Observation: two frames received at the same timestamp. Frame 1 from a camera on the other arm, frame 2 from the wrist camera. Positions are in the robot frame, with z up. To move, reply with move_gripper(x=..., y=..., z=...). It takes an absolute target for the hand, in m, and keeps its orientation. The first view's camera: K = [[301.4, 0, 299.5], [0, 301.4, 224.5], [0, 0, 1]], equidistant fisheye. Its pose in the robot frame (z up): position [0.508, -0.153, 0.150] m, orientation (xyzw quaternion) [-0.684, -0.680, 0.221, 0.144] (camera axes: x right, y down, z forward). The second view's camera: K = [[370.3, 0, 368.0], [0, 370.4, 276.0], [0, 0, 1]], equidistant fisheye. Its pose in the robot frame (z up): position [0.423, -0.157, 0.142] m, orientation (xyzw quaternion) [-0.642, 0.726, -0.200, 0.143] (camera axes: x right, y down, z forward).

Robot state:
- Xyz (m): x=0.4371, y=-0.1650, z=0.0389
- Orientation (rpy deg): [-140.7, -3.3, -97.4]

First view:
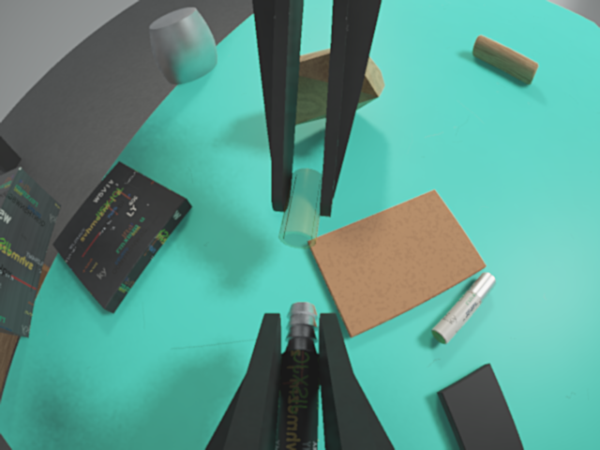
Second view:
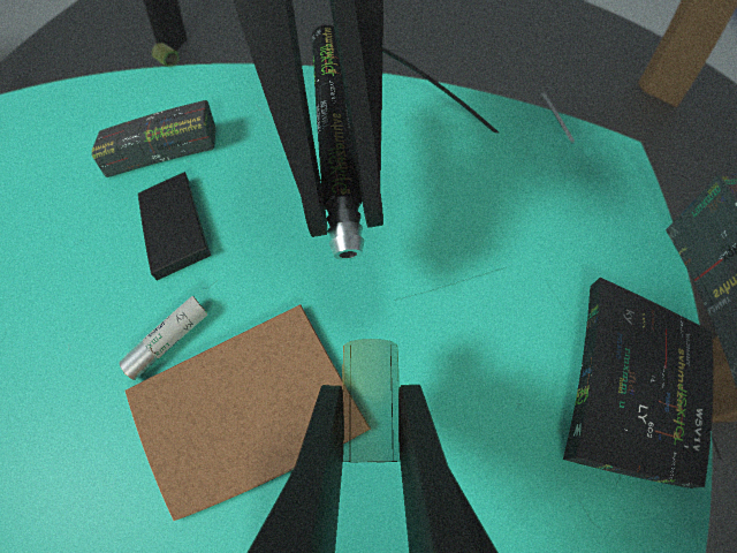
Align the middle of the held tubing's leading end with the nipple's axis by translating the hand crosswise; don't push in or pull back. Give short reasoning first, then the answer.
Now at x=0.4371, y=-0.1650, z=0.0389
Move by x=0.0002, y=0.0032, z=-0.0012
x: 0.4371 + 0.0002 = 0.4373
y: -0.1650 + 0.0032 = -0.1618
z: 0.0389 - 0.0012 = 0.0377
Answer: move_gripper(x=0.4373, y=-0.1618, z=0.0377)
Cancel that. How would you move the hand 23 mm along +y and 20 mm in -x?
move_gripper(x=0.4171, y=-0.1420, z=0.0389)
